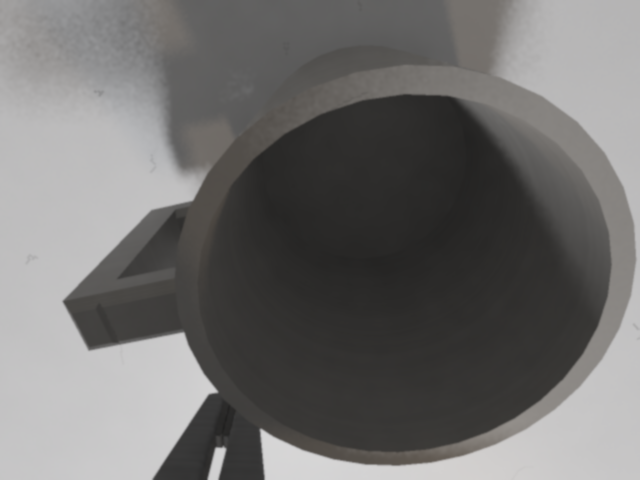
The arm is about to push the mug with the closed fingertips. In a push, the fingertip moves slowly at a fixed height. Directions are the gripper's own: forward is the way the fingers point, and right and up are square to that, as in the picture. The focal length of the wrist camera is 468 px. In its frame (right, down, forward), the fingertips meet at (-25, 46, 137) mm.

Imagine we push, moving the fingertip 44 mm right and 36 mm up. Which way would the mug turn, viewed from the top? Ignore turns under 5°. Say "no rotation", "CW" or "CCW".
CCW

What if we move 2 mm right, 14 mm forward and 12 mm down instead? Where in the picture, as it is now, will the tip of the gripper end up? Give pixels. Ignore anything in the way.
(248, 394)

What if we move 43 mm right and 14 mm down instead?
(376, 437)

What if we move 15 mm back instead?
(223, 438)
